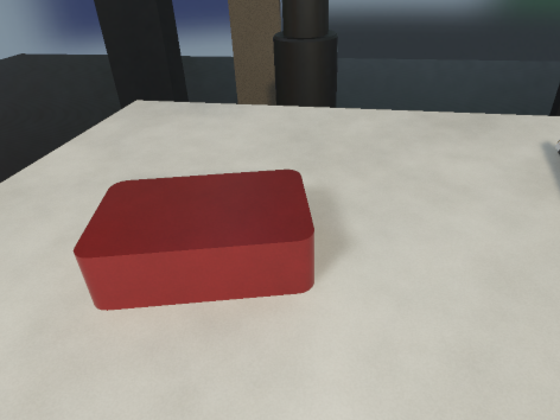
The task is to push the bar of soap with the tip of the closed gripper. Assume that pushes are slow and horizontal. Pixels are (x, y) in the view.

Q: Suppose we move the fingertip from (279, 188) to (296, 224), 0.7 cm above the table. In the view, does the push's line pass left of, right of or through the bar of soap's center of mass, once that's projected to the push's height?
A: Right of it

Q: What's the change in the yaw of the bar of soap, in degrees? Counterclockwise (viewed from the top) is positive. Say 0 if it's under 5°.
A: -25
